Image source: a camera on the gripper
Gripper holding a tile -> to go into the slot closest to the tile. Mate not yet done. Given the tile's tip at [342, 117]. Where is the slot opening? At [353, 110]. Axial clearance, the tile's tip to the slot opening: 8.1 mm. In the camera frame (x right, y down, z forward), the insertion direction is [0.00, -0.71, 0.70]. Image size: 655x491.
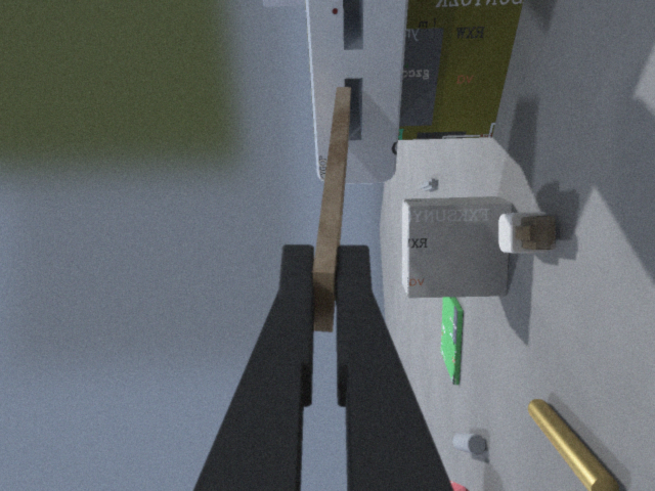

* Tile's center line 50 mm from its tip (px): [333, 203]
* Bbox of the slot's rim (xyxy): [344, 77, 362, 140]
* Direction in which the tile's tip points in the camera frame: [0.08, -0.72, 0.69]
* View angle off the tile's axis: 32°
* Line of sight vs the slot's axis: 30°
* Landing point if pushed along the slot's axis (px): [342, 106]
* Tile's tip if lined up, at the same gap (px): [354, 121]

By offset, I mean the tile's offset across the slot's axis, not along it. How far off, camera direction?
2.1 mm too close to the camera.

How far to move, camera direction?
2.1 mm away from the camera.

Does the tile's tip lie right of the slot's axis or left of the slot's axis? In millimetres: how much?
Left, 4.3 mm

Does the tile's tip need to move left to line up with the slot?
No

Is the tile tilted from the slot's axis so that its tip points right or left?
Right

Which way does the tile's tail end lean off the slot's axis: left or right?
Left

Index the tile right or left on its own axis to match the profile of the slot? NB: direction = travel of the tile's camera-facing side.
Left

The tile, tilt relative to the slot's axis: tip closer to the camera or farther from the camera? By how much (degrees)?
Closer, 1°
